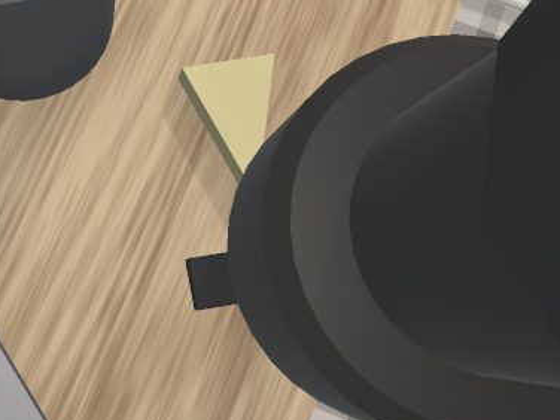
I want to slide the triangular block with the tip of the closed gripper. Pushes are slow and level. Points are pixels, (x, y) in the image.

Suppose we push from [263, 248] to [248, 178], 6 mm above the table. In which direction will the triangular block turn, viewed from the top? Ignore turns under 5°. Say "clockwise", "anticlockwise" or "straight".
straight
